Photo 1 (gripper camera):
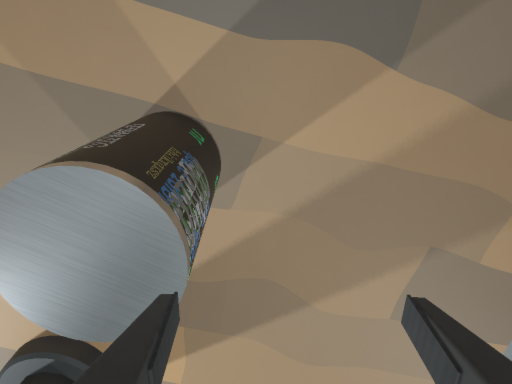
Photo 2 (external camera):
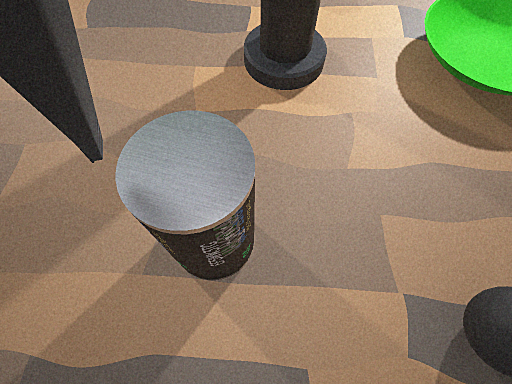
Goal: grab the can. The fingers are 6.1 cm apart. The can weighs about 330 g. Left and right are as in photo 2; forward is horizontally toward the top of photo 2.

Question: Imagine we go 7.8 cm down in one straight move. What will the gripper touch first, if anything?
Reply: The can
